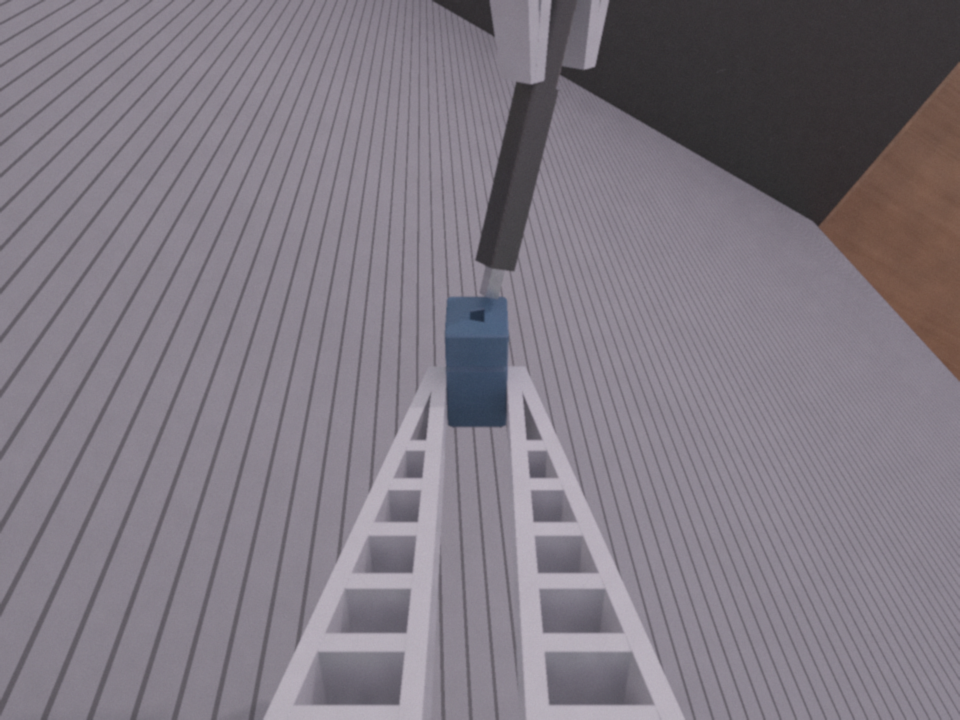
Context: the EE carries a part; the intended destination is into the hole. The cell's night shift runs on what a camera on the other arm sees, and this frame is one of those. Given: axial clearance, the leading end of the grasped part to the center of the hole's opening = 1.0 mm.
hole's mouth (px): (476, 315)
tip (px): (487, 295)
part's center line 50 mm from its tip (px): (549, 34)
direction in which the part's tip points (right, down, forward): [-0.22, 0.94, 0.26]
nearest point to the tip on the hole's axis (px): (476, 310)
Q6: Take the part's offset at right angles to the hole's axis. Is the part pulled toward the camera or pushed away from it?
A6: pushed
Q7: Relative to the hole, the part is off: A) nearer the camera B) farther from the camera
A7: B
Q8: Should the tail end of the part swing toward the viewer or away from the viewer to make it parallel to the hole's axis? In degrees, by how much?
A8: toward, 21.2 degrees
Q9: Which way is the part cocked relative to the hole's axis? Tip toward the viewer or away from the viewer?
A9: toward
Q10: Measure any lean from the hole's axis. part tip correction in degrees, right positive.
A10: 12.9
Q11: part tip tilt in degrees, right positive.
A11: -12.9
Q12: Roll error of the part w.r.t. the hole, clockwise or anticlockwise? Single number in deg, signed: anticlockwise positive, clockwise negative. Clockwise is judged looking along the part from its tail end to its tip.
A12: 26.9
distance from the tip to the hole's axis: 5.8 mm
